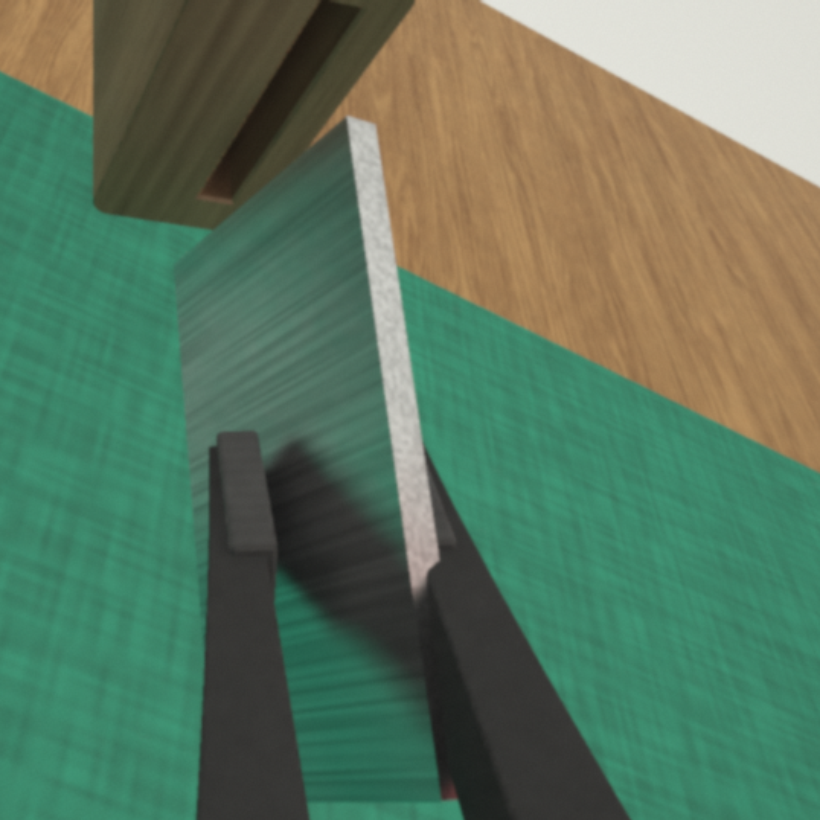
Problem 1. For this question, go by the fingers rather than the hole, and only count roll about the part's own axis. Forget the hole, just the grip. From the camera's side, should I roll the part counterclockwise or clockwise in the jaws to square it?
counterclockwise

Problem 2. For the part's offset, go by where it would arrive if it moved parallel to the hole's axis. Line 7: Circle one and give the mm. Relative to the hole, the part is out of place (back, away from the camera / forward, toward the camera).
Back, away from the camera, 3.9 mm

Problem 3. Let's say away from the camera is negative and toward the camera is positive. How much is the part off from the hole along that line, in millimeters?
-3.9 mm

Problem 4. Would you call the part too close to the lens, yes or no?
No

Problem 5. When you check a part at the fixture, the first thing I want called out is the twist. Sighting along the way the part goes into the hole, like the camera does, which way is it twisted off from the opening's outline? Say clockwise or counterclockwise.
clockwise

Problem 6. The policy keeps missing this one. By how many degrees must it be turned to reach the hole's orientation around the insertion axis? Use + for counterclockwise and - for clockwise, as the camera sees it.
11.7°

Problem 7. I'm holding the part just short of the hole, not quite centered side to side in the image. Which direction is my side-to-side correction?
Rightward.

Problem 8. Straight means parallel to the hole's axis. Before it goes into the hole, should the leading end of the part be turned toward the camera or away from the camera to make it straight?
away

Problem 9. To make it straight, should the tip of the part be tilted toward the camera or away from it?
The tip should be tilted 3.6° away from the camera.

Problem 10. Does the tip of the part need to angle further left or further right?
Further right

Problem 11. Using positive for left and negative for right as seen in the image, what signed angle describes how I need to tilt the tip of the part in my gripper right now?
-2.1°

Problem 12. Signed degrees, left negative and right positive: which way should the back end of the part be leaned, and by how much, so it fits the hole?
-2.1°
